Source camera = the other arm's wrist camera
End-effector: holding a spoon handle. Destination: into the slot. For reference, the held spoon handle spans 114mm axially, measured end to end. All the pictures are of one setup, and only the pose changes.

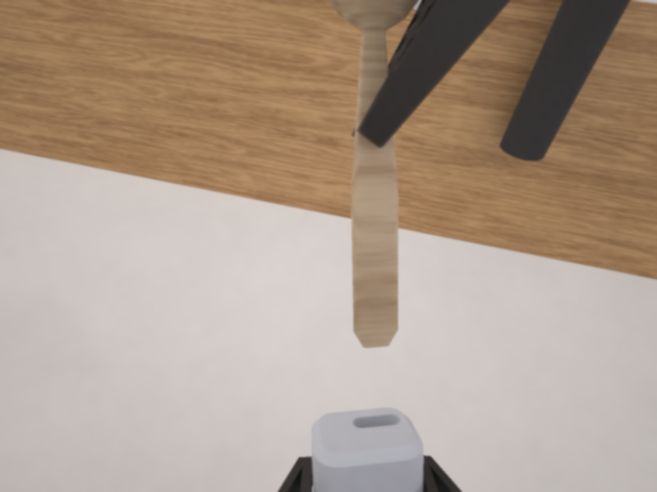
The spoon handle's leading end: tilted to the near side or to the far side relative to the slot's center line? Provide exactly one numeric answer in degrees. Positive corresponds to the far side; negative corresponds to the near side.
0

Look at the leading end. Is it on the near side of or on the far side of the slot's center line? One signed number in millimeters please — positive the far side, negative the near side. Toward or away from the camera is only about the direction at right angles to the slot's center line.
0.0
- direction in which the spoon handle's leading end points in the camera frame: [0.03, 0.99, 0.16]

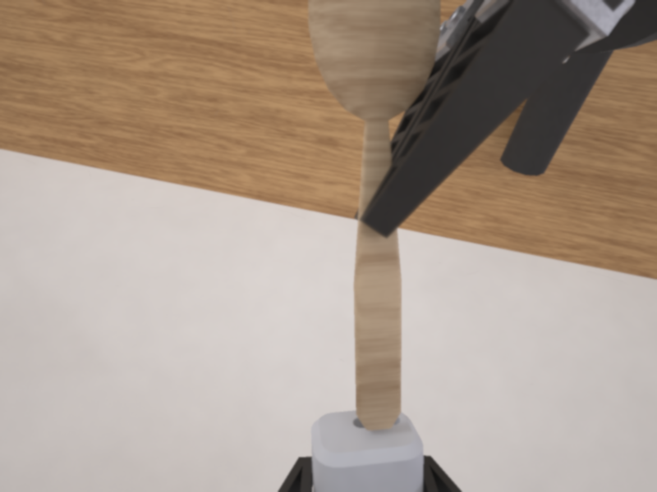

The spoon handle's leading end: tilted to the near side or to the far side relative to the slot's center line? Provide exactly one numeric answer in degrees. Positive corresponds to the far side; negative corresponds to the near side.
0

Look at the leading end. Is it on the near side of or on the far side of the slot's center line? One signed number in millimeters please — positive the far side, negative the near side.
-4.0
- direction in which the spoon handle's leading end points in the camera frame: [0.03, 0.99, 0.16]
